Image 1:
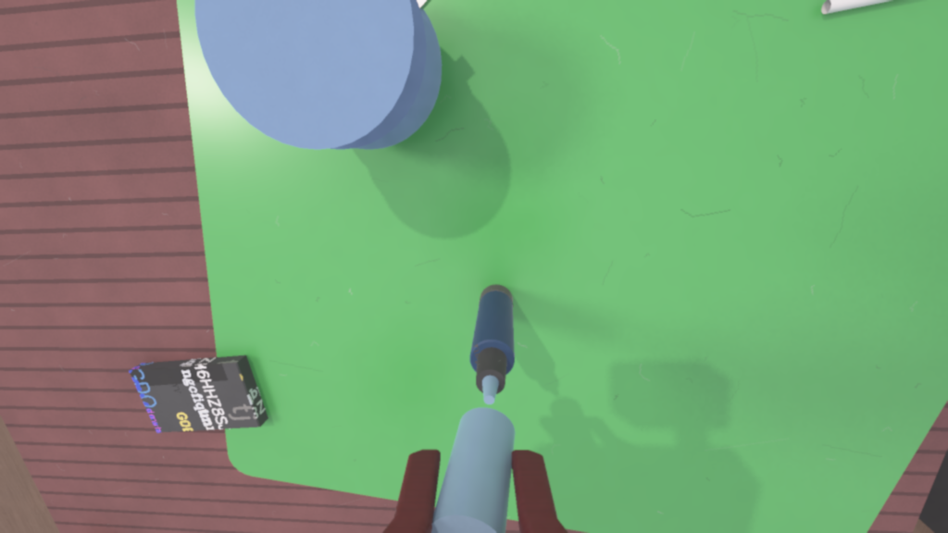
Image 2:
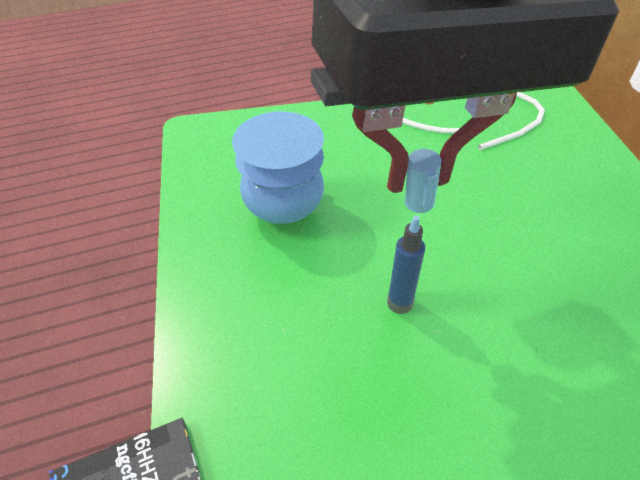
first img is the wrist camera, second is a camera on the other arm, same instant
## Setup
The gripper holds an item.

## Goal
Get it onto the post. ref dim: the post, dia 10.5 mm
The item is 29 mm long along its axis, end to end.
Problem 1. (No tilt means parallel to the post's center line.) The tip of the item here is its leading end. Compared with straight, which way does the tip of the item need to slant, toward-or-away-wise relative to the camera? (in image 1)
Away from the camera
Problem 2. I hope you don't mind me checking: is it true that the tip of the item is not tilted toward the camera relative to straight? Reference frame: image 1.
No
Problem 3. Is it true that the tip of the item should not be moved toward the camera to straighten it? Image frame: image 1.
Yes
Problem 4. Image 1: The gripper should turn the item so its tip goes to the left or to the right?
So the tip goes to the left.
